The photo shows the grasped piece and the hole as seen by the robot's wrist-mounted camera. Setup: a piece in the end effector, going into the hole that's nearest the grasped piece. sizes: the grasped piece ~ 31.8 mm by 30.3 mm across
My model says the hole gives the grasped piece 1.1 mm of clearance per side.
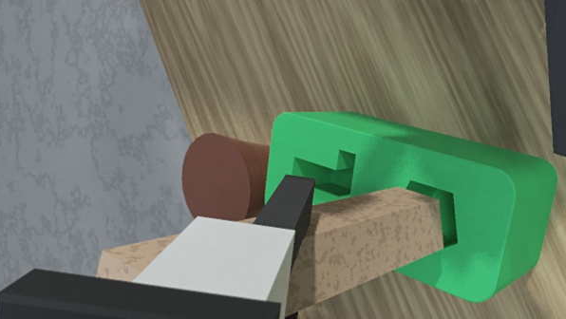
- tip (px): (412, 224)
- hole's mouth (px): (425, 218)
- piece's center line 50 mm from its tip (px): (336, 249)
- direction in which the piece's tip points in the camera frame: [0.57, -0.12, 0.81]
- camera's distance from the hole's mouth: 24.5 cm
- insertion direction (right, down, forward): [0.57, -0.12, 0.81]
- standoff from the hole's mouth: 12.5 mm
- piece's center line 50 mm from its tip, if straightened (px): (336, 249)
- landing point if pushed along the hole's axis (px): (427, 219)
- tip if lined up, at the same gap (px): (410, 223)

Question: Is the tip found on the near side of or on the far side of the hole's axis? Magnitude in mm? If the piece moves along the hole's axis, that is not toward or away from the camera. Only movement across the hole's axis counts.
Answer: near side, 0.9 mm
